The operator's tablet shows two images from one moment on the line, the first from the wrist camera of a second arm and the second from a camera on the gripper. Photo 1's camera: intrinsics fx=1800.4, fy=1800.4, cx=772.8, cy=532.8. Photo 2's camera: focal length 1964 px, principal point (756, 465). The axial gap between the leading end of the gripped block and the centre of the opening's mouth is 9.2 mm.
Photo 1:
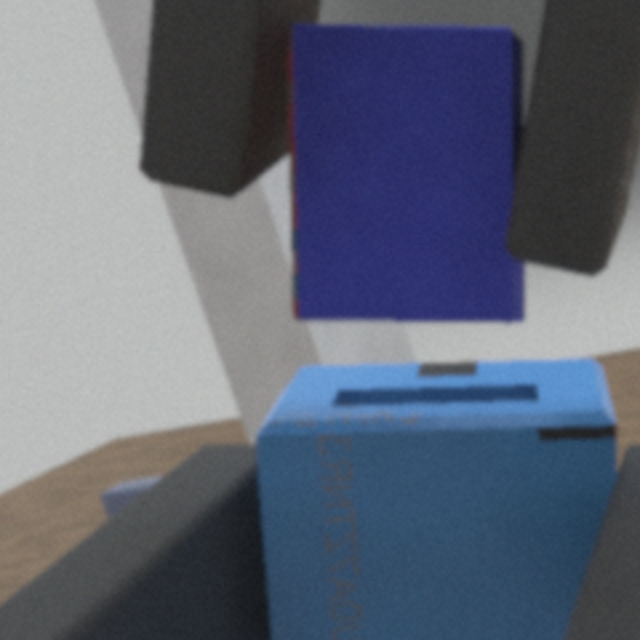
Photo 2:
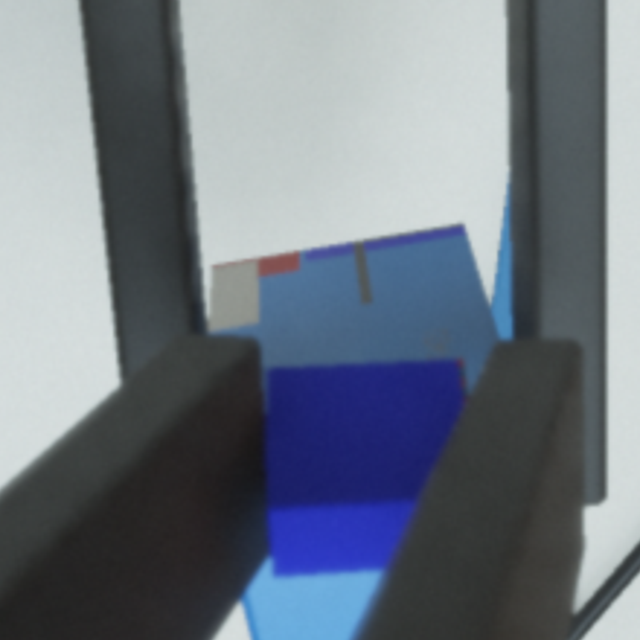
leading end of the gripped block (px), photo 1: (411, 321)
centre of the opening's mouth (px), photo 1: (436, 395)
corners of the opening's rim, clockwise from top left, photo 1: (338, 389), (537, 384), (538, 400), (330, 406)
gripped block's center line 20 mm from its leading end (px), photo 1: (408, 62)
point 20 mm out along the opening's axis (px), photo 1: (424, 166)
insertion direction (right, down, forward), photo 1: [0.00, 0.96, 0.27]
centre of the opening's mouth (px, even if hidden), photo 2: (385, 512)
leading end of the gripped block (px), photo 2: (367, 394)
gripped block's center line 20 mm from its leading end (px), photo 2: (377, 521)
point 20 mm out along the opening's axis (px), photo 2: (398, 611)
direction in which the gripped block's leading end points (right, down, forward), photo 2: [-0.20, -0.55, 0.81]
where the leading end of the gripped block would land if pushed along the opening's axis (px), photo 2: (362, 356)
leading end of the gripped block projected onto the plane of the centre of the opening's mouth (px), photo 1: (418, 435)

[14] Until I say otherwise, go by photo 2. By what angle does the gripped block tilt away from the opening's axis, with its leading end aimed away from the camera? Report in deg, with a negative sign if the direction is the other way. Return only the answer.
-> -8

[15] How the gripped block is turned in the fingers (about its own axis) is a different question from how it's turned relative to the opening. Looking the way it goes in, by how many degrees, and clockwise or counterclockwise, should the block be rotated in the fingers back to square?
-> It should be rotated 3° counterclockwise back to square.

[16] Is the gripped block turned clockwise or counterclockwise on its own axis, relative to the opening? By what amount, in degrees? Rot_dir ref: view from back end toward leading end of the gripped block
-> clockwise, 8°

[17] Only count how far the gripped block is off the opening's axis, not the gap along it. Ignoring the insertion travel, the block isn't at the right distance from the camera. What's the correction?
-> Move it farther from the camera.

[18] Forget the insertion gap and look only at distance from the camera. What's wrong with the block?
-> Too close to the camera.

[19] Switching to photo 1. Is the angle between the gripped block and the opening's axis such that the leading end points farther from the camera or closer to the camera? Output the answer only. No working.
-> closer

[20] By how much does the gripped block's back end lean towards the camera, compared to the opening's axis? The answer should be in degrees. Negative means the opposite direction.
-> -8

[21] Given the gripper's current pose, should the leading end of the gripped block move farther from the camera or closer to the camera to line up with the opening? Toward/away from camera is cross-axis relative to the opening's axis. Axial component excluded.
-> farther
